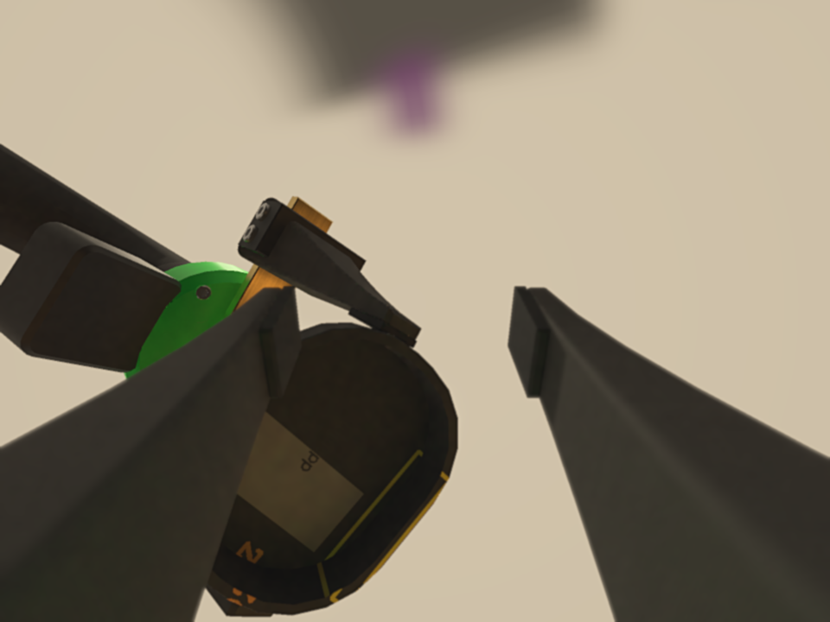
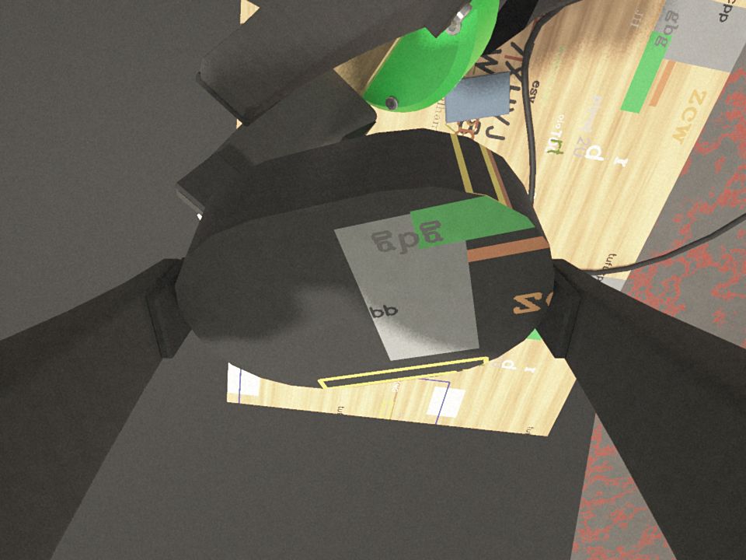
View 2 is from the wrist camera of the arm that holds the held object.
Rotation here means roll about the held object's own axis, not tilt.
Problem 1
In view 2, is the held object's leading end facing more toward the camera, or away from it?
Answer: away
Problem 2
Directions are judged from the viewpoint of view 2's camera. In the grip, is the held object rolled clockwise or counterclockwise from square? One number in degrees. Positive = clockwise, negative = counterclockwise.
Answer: -15
